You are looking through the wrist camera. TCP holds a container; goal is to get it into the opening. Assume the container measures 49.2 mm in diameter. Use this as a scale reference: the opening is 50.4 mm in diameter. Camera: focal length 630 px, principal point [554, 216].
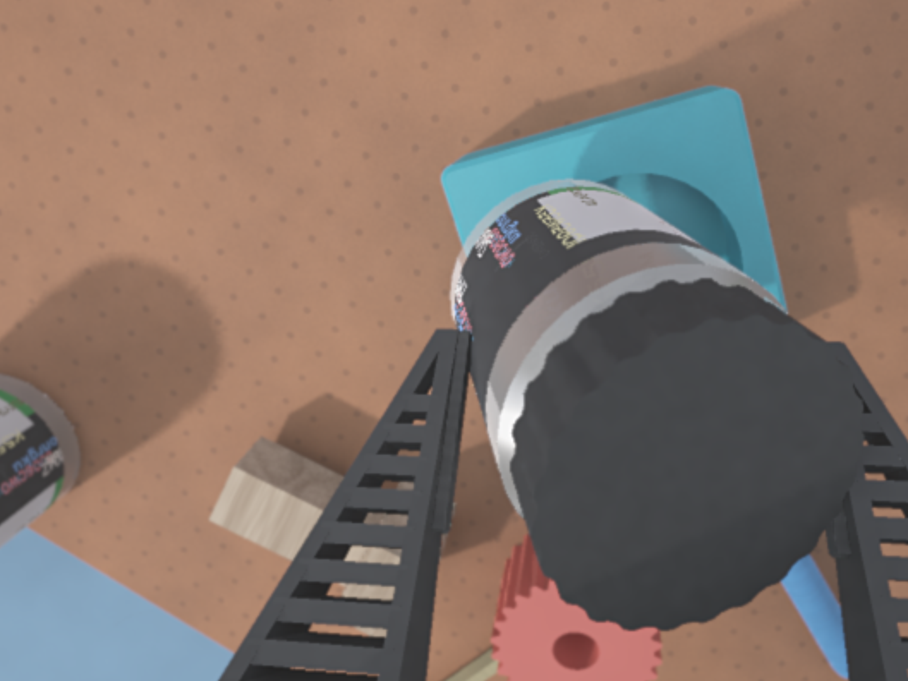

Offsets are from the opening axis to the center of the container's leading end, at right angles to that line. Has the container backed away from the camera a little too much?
No

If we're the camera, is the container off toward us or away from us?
toward us

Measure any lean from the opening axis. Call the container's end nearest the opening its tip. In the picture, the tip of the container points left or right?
left

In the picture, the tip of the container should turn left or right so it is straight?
right

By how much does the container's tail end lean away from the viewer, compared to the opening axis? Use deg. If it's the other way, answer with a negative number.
4

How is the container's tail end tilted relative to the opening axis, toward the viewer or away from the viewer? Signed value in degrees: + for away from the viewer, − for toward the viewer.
4

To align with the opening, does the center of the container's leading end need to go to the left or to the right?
Right

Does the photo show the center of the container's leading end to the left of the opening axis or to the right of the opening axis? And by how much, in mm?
18.4 mm left
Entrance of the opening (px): [638, 274]
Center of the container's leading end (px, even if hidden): [559, 284]
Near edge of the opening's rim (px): [637, 173]
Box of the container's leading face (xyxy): [459, 186, 652, 374]
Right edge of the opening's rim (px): [742, 272]
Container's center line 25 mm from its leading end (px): [598, 335]
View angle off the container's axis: 28°
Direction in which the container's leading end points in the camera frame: [-0.28, -0.28, 0.92]
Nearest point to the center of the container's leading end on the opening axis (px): [642, 295]
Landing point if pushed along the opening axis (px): [563, 264]
